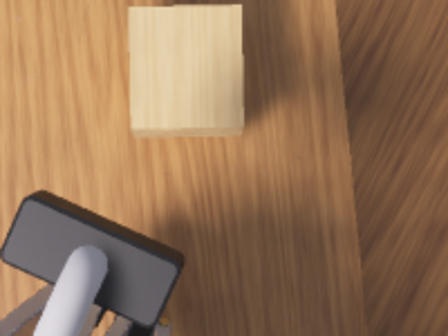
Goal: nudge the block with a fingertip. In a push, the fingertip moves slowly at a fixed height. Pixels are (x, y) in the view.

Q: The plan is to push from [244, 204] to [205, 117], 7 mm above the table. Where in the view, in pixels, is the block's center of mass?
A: [186, 73]

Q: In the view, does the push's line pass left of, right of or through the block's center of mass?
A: Through it

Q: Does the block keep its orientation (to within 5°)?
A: Yes
